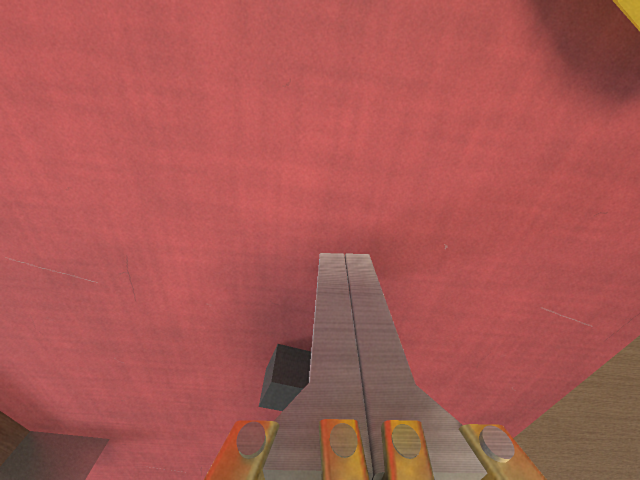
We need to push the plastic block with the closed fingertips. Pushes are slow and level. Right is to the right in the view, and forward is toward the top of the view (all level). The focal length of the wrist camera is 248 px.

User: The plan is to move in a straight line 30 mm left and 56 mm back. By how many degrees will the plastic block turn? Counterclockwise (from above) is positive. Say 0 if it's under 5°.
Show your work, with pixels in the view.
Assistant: The push goes from (342, 278) to (278, 362).
In the view, it goes mostly down.
The center of mass is at (287, 378).
The push's line passes left of the center of mass.
Pushing down, left of the center of mass, turns it counterclockwise.
Answer: 20
